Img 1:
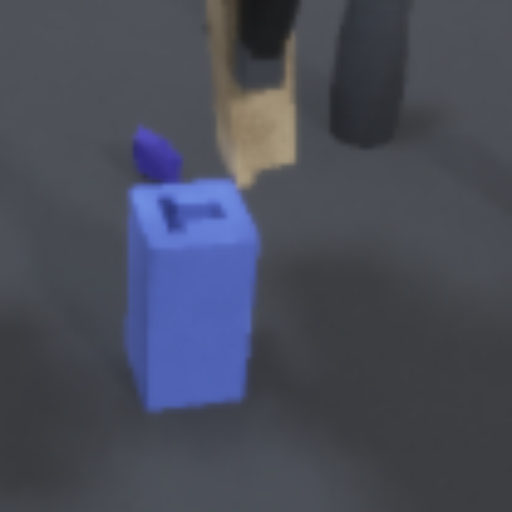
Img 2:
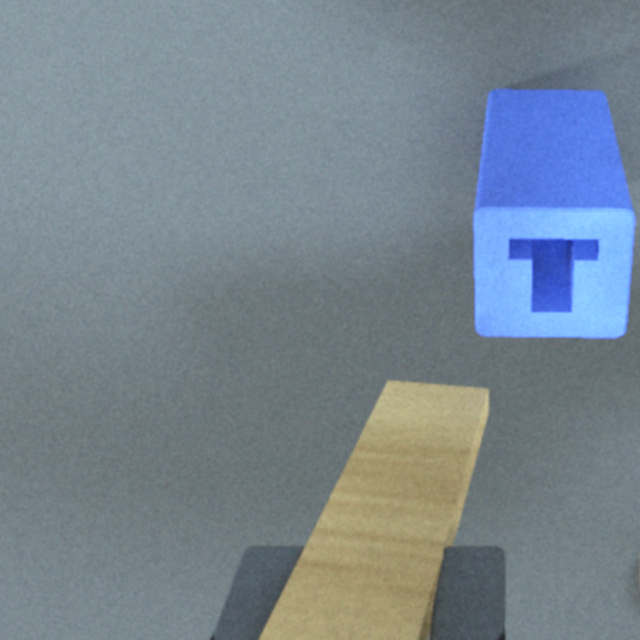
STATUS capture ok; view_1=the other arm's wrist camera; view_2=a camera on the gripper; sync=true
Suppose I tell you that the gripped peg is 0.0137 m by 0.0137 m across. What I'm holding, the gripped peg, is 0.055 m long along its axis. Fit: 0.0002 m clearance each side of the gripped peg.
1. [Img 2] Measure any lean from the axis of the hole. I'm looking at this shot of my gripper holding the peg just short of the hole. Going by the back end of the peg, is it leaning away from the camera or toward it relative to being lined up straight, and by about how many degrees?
Toward the camera, 9°

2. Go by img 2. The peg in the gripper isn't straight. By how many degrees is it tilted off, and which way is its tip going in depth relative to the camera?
9°, tip away from the camera

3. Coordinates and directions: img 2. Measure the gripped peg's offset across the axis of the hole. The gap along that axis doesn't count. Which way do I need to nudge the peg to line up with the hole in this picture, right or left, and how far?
Right, 15 mm

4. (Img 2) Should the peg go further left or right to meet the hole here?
right

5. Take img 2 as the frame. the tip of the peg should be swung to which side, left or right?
left

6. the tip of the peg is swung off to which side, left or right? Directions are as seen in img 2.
right

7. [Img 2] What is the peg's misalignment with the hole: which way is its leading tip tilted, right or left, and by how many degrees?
Right, 7 degrees

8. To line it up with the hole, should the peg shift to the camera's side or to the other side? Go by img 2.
the camera's side
